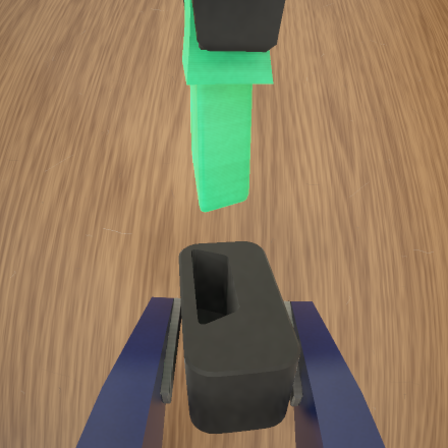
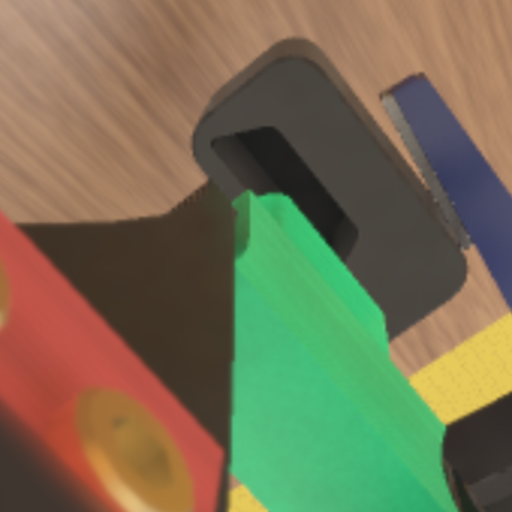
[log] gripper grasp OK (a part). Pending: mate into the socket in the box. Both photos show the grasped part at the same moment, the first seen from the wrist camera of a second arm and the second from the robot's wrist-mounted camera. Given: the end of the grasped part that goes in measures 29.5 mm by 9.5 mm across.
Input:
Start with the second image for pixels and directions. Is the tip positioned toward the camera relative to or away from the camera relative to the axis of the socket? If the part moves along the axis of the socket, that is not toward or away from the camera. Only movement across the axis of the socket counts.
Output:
Away

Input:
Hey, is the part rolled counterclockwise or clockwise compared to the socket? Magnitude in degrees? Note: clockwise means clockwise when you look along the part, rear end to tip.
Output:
0°
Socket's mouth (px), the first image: x=213, y=281
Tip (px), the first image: x=217, y=178
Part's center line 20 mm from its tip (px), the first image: x=217, y=82
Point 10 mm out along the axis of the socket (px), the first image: x=213, y=248
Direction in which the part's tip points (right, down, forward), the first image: [-0.01, 0.89, 0.46]
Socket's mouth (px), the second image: x=293, y=198
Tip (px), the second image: x=307, y=274
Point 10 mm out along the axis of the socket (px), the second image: x=292, y=217
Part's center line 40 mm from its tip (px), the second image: x=304, y=424
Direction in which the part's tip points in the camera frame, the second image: [0.01, -0.37, 0.93]
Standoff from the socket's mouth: 29 mm
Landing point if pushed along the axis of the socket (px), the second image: x=307, y=211
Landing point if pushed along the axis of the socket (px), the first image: x=217, y=288
